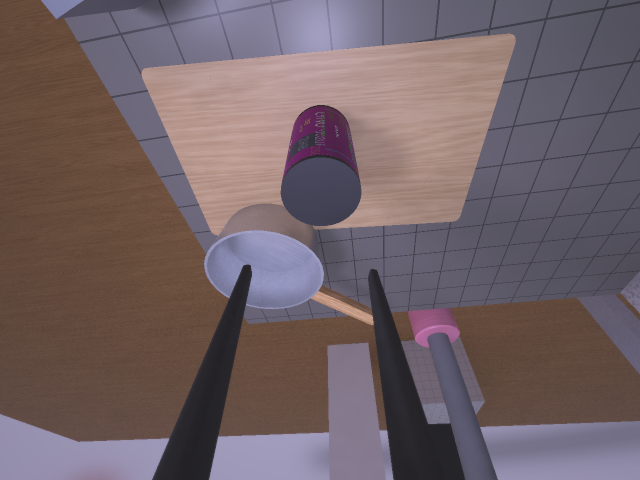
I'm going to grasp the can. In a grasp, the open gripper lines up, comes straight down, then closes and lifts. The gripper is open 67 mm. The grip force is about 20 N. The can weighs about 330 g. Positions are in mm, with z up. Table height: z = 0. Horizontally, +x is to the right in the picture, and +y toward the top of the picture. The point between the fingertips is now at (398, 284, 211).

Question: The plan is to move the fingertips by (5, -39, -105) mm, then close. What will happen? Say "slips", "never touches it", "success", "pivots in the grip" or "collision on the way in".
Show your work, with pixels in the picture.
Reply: Open fingertips: (284, 213) and (355, 216)
Their height above the table: 105 mm
Way in: clear.
The fingers overlap it by 17 mm from their tips.
They meet a corner or a slope.
That's too steep for friction to hold.
Answer: slips

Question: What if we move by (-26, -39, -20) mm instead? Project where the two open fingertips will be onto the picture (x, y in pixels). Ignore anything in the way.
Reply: (228, 284) and (322, 287)

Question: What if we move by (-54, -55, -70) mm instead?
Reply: (215, 252) and (291, 254)
